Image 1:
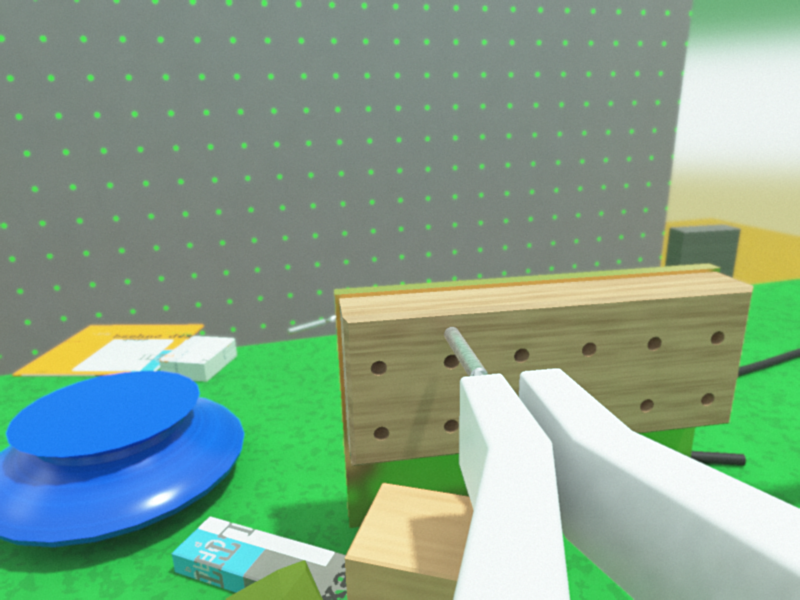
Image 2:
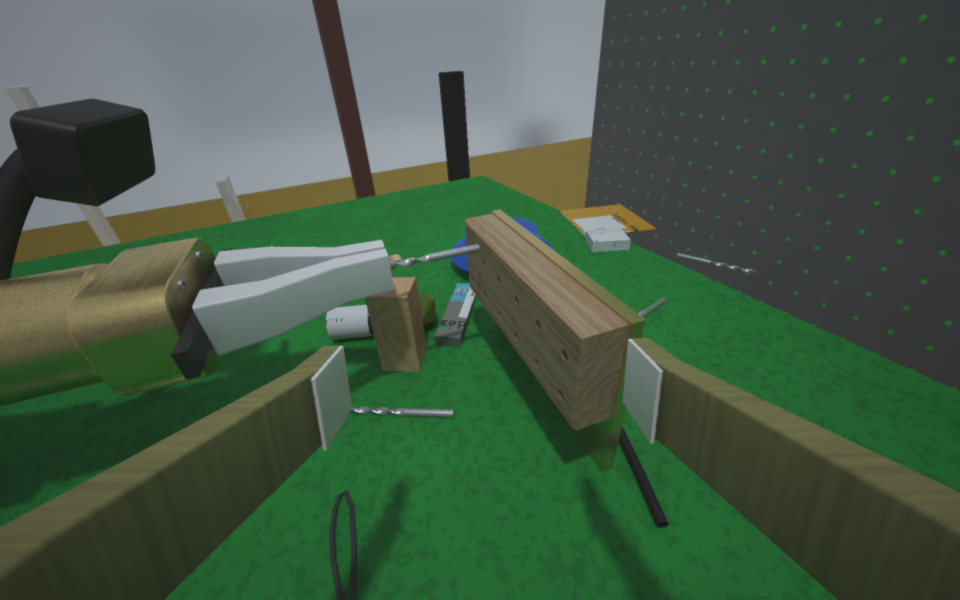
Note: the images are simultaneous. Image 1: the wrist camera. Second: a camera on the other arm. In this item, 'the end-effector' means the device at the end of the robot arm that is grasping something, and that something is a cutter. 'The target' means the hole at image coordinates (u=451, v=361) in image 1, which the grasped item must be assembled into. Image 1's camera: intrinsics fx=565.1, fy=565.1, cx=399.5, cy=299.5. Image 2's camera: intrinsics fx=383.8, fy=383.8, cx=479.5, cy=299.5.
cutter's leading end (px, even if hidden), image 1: (451,333)
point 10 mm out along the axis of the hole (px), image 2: (469,266)
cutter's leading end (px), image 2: (479,247)
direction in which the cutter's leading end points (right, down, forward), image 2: [0.94, -0.23, 0.27]
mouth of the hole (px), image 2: (483,263)
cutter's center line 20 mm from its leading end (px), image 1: (467,358)
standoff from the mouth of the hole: 2.3 mm
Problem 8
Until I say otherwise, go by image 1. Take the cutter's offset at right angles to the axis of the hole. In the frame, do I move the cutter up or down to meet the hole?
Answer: down
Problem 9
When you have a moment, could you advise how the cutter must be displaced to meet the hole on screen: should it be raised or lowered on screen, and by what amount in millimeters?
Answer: Lowered, 11.1 mm
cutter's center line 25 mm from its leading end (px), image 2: (440,255)
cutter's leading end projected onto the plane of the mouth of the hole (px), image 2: (482,247)
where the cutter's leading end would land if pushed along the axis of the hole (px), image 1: (449,331)
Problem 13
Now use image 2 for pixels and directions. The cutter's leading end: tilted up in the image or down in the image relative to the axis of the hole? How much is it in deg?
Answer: 0 degrees
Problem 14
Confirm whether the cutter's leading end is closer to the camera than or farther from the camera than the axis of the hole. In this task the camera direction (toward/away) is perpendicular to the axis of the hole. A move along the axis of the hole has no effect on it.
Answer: closer
